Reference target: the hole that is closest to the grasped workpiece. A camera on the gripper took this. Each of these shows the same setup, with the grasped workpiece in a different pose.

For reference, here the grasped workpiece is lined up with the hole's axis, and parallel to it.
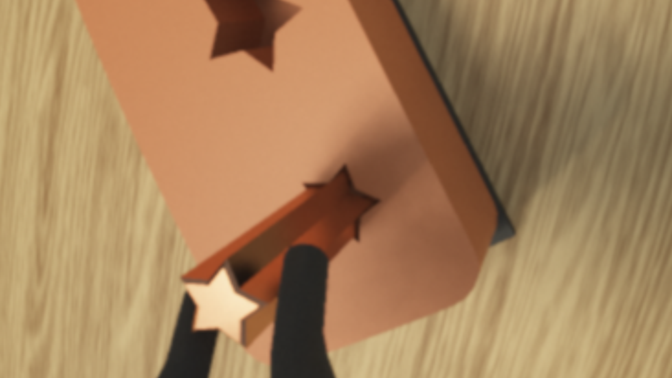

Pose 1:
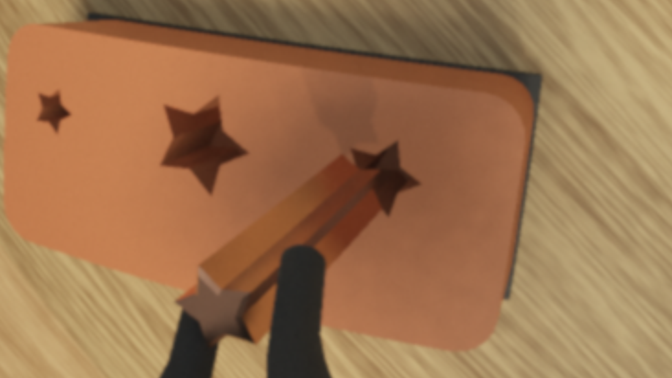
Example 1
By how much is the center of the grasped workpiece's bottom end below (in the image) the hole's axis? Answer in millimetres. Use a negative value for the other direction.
-0.3

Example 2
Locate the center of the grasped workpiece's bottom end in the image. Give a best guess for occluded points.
(355, 185)

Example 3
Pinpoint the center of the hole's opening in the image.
(380, 177)

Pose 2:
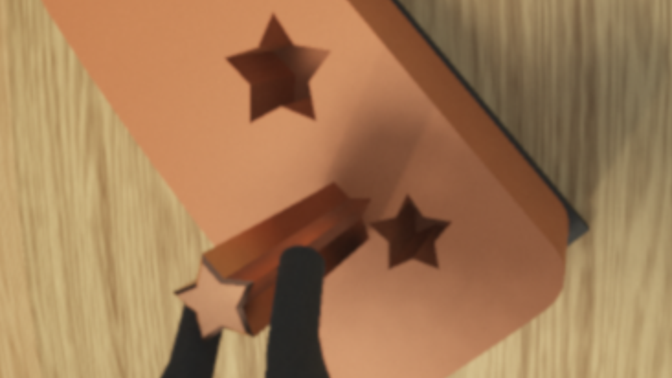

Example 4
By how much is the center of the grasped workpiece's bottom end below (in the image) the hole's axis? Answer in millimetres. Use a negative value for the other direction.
-4.3

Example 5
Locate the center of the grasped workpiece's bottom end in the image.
(344, 214)

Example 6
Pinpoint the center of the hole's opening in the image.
(410, 235)

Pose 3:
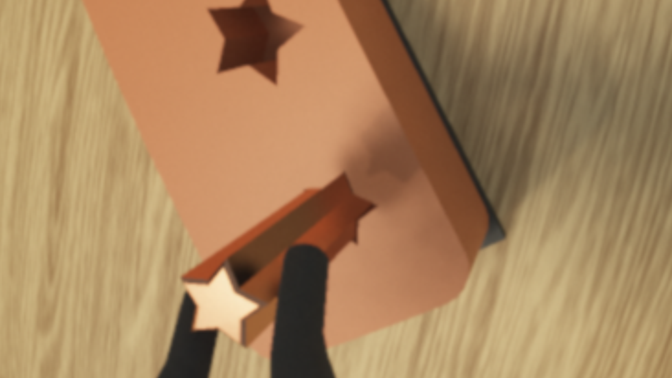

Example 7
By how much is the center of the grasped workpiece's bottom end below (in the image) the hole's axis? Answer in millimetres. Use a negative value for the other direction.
-4.7

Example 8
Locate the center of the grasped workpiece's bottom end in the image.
(339, 204)

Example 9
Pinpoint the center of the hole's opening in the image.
(338, 209)

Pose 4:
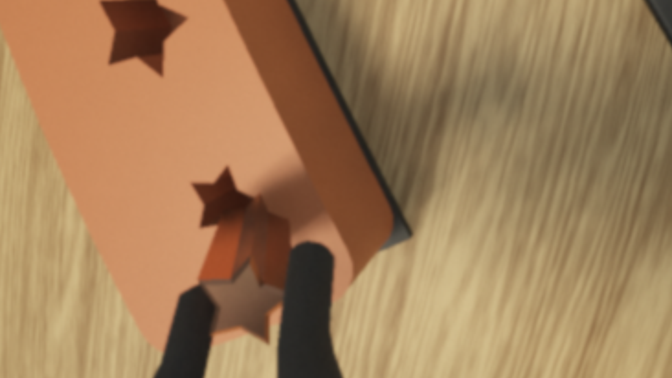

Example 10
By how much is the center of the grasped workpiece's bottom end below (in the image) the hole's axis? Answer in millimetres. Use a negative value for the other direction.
3.2

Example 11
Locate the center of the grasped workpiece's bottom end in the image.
(255, 224)

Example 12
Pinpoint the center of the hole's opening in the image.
(223, 203)

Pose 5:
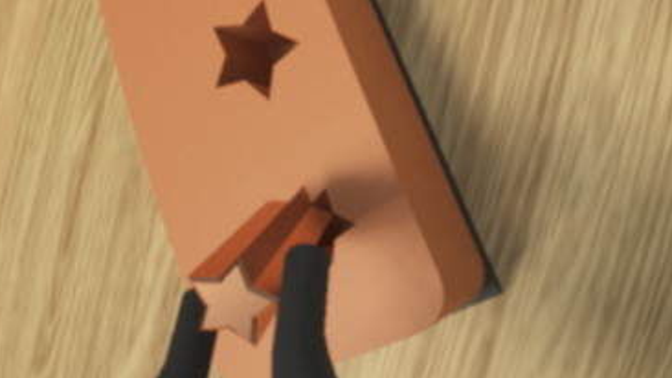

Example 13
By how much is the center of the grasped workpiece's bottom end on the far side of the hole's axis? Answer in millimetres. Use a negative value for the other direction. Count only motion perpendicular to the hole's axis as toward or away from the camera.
0.9

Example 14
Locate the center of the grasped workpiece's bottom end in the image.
(299, 217)

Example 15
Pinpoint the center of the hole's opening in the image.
(317, 227)

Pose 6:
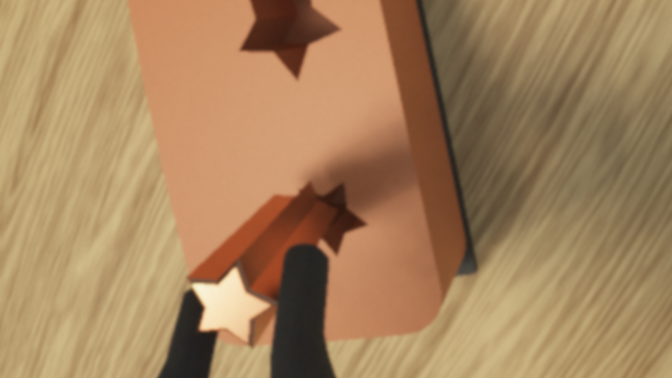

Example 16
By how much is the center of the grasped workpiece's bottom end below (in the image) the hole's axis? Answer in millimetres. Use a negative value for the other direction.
-3.6

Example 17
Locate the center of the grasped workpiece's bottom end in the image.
(304, 211)

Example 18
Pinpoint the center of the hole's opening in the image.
(328, 217)
